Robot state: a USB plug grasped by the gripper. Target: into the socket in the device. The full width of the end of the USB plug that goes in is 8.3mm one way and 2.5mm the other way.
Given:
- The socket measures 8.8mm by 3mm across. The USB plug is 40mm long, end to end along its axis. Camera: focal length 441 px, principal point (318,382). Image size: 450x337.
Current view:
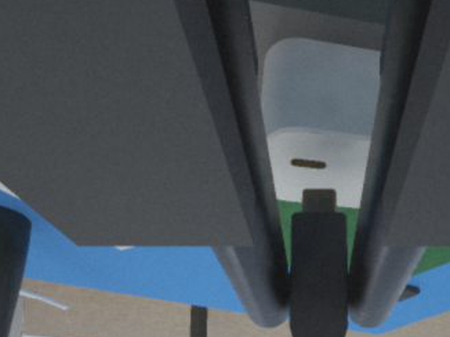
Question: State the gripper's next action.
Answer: Swing the USB plug's tail end 3 degrees away from the camera, pivoting on its tip. Roll it 11 degrees clockwise, as seen from its tail end. Move the USB plug 2.6 mm left and 2.0 mm toward the camera. Then push it straight in.
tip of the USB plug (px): (319,191)
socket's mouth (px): (308,163)
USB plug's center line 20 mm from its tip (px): (318,268)
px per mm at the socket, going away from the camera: 2.6
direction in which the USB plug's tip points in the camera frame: [0.00, -0.98, 0.19]
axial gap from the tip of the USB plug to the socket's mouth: 5.7 mm
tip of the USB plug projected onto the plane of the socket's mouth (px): (319,169)
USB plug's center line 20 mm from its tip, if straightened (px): (319,270)
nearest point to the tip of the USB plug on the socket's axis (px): (308,186)
